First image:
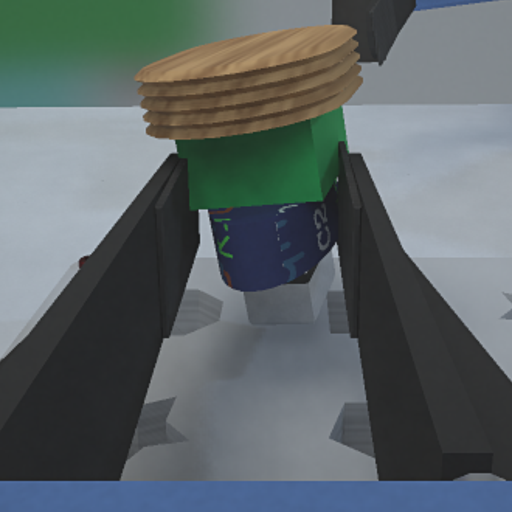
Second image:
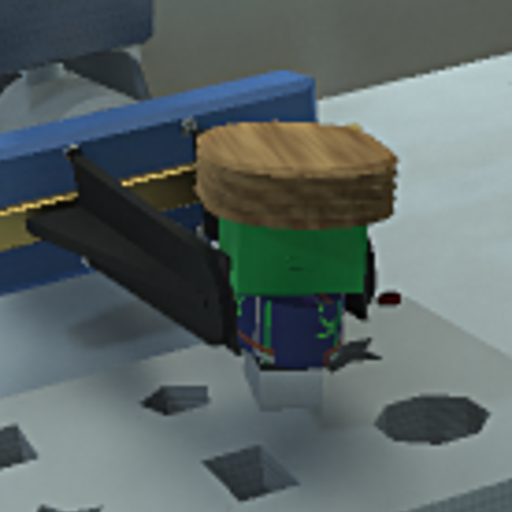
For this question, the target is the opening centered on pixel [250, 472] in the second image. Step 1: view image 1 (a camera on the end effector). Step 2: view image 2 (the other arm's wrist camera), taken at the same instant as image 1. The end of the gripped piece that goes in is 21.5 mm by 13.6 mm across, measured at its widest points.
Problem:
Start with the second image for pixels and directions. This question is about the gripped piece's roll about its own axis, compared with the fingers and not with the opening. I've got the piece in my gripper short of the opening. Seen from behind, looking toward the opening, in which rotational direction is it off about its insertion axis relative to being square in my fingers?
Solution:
Clockwise
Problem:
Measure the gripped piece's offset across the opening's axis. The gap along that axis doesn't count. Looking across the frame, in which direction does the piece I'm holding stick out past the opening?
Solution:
To the right.
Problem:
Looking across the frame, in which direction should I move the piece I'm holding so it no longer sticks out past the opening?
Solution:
To the left.
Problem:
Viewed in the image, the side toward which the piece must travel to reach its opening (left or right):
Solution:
Left
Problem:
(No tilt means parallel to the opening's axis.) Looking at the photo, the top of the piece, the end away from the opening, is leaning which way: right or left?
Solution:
right
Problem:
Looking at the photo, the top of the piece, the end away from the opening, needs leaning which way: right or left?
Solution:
left
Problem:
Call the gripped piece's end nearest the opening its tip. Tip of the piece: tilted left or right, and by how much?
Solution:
Left by 8°
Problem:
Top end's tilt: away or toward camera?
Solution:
away
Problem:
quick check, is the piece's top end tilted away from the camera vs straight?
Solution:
yes
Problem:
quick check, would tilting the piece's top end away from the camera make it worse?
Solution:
yes
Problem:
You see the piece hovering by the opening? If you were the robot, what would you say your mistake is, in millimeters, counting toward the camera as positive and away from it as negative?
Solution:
-18.5 mm
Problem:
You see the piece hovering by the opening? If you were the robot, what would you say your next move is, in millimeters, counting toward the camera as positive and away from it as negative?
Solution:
+18.5 mm
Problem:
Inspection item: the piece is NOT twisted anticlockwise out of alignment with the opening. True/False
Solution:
True
